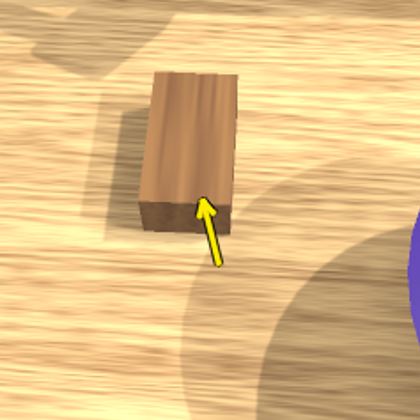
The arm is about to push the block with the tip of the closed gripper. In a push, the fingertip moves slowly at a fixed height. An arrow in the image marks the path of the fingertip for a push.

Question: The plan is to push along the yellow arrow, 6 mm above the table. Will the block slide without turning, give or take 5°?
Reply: Yes

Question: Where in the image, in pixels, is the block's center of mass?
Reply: (191, 151)

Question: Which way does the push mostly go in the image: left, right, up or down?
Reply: up
